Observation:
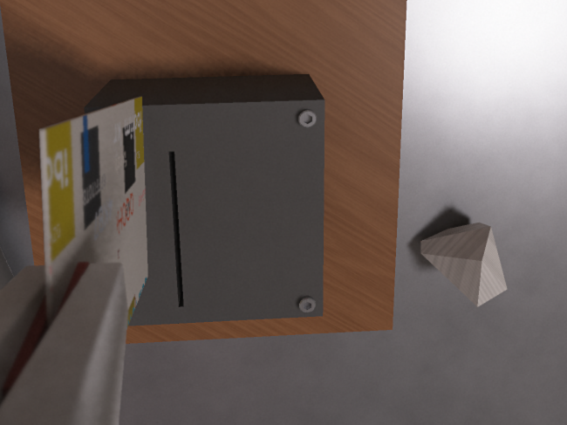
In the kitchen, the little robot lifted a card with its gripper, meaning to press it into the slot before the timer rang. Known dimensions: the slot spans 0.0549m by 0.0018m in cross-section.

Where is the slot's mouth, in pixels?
[176, 232]

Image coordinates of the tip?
[143, 186]

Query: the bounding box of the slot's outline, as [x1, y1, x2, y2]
[168, 153, 183, 305]

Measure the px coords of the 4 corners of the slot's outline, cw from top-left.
[168, 153], [174, 153], [183, 305], [178, 305]

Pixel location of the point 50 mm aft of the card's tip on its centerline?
[105, 238]

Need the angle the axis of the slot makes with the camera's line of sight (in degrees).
29 degrees

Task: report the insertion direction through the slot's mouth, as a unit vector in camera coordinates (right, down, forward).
[-0.06, -0.24, 0.97]

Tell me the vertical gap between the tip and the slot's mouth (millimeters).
7.7 mm

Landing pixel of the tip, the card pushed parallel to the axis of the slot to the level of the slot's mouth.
[147, 176]

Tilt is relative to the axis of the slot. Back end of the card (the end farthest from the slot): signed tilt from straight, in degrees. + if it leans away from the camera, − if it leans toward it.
-11°

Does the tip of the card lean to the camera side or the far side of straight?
It leans to the far side, by 11°.

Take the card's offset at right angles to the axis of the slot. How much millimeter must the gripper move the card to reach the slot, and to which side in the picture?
13.5 mm to the right

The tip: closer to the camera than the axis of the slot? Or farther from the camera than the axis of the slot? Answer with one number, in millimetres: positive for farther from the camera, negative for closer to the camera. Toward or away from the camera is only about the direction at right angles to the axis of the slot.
-16.0

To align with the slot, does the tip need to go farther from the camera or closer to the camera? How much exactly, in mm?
farther, 16.0 mm

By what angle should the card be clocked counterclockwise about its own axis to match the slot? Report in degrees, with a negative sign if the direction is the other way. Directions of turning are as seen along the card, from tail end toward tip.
0

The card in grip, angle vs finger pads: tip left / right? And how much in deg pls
left, 1 degree

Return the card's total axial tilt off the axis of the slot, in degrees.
12 degrees
